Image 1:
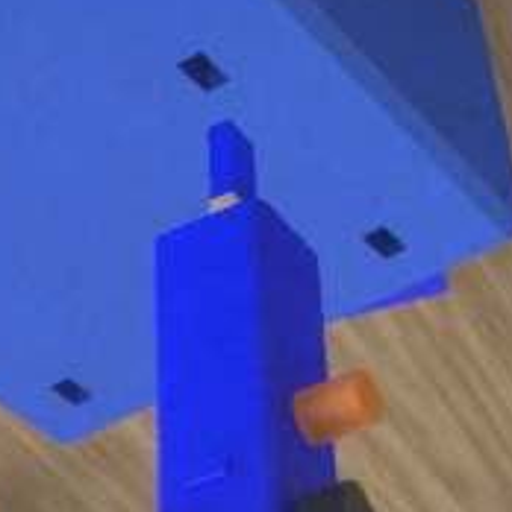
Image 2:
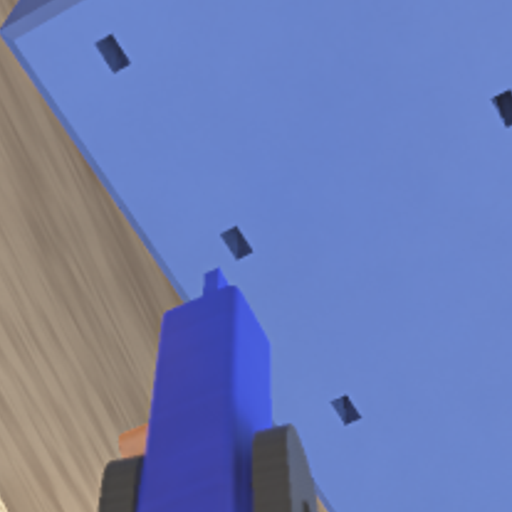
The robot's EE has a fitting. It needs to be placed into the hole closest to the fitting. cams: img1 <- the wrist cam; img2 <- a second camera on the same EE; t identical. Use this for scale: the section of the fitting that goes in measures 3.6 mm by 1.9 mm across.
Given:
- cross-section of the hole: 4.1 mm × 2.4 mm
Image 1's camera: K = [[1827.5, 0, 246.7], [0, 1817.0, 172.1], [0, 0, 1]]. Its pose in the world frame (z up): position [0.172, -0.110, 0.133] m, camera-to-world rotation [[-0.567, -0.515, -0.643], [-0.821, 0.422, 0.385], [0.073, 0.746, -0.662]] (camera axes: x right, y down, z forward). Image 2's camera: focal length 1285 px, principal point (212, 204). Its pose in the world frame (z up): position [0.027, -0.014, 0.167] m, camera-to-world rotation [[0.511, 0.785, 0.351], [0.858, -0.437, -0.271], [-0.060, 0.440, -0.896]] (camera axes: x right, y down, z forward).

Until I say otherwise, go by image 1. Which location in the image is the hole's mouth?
(203, 72)
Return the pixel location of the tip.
(230, 135)
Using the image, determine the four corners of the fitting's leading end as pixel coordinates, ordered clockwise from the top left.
(207, 126), (229, 117), (253, 144), (232, 153)
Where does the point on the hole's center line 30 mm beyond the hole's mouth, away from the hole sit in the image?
(229, 384)
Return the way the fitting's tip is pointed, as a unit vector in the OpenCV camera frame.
[-0.04, -0.76, 0.65]
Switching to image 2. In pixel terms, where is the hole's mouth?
(236, 243)
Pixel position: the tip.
(219, 282)
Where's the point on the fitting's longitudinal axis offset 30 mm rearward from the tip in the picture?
(210, 436)
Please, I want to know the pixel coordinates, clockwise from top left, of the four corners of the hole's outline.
(219, 234), (236, 225), (254, 252), (236, 260)
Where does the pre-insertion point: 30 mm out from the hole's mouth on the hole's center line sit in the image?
(223, 384)
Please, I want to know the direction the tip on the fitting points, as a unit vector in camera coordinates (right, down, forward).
[0.03, -0.43, 0.90]
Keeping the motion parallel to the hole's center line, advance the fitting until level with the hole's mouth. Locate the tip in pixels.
(222, 249)
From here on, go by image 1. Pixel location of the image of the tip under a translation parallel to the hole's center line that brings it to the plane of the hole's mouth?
(224, 62)
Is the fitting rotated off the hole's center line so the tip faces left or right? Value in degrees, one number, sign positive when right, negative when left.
2
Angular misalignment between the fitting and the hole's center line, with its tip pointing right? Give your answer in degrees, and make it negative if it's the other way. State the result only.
2
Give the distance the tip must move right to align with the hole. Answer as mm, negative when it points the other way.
-1.7
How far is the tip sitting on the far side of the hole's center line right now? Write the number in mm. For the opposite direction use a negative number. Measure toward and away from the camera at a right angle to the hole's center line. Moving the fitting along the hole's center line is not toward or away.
-1.0
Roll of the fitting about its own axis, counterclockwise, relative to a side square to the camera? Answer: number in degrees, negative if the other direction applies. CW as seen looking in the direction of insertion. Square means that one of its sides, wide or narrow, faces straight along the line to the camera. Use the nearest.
29
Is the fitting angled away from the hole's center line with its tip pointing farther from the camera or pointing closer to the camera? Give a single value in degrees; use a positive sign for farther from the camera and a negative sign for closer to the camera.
-1
